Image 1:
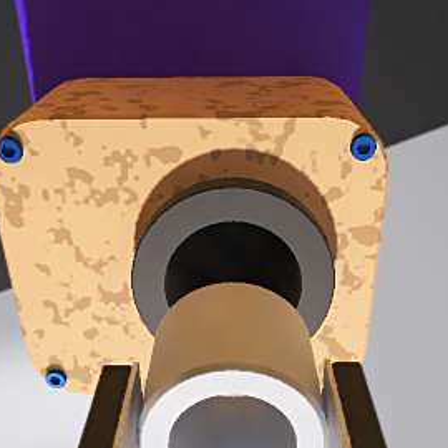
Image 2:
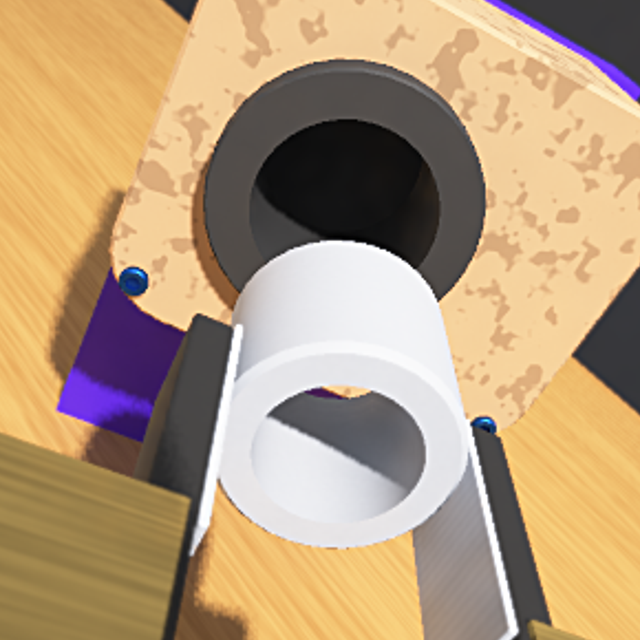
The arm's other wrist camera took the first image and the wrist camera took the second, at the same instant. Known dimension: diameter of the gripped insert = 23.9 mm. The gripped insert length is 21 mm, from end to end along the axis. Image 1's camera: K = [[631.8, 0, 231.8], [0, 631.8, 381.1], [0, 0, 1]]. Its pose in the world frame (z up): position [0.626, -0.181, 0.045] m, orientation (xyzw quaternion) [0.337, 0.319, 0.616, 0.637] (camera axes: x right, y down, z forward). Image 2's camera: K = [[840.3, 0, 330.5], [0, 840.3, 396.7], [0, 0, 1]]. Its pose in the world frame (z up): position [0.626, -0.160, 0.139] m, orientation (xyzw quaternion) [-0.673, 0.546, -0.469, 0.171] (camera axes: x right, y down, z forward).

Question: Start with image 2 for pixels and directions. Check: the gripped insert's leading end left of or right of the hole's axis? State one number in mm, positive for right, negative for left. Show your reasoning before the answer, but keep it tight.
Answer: Leading end at (336, 340), hole at (344, 215)
Gap along the axis ≈ 29.1 mm
Pushed straight in, it lands at (335, 235)
Its miss has a component of 10.1 px left
Scale that way ≈ 7.15 px/mm
Offset = 10.1 / 7.15 = 1.4 mm
Answer: -1.4
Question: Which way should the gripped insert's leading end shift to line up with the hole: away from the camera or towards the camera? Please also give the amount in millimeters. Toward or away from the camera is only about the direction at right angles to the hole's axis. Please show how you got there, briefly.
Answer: Image 2: leading end at (336, 340), hole at (344, 215)
Image 1: leading end at (232, 354), hole at (233, 287)
Let g be the gap along the axis, d the offset away from image 2's camera, and s the offset to the right in image 2
s ≈ -1.4 mm
In image 2 it looks 13.6 mm out along the axis: 0.37 g + 0.93 d + 0.01 s = 13.6
In image 1 it looks 10.0 mm out along the axis: 0.44 g - 0.79 d + 0.43 s = 10.0
Solving: g = 29.4 mm, d = 2.9 mm
Answer: 2.9 mm towards
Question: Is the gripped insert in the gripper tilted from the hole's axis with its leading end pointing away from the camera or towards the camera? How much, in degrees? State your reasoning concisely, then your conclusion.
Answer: If it were straight, the gripped insert would be seen about 30° from end-on
It's seen about 30° from end-on
Its tail end leans 30 - 30 = 0°
Answer: 0 degrees
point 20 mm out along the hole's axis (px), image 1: (233, 341)
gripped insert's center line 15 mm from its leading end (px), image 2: (337, 417)
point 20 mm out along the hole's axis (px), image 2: (347, 280)
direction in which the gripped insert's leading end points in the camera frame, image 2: [0.00, -0.56, 0.83]
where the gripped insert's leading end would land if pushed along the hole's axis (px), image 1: (232, 272)
